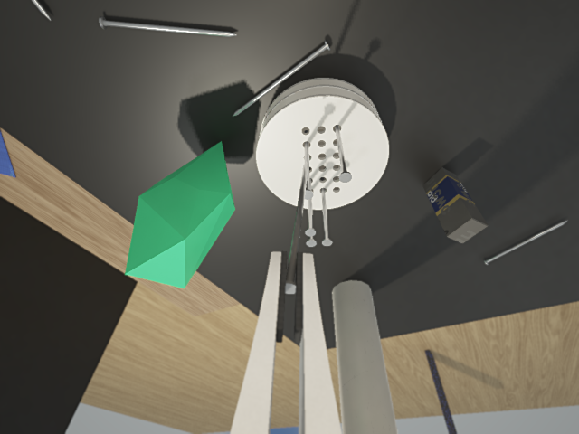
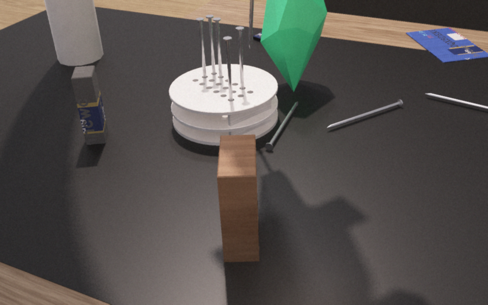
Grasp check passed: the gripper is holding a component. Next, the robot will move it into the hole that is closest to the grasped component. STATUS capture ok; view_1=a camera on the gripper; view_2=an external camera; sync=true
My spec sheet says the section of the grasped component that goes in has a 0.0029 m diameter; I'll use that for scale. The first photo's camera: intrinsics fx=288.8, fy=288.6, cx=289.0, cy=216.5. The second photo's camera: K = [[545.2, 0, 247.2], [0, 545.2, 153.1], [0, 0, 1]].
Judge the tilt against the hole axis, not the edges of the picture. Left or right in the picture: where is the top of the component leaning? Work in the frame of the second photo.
Right

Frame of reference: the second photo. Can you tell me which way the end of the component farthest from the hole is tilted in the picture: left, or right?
Right

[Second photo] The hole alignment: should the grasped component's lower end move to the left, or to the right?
Left

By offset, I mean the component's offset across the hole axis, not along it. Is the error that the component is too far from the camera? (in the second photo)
No

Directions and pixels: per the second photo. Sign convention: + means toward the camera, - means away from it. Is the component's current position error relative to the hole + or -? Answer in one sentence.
The error is +.
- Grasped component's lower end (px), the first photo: (306, 161)
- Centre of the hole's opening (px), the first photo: (305, 131)
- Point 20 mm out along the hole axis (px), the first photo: (305, 147)
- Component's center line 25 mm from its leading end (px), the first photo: (302, 190)
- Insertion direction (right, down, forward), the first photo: [0.04, -0.70, 0.72]
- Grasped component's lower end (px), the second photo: (249, 48)
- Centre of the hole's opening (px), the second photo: (250, 92)
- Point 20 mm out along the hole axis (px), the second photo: (249, 69)
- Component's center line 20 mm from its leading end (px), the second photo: (251, 23)
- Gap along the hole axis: 38 mm
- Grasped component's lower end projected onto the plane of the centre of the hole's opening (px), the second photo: (251, 93)
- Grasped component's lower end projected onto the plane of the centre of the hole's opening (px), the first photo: (306, 127)

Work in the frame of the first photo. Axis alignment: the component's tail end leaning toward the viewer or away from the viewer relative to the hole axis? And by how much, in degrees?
1° toward
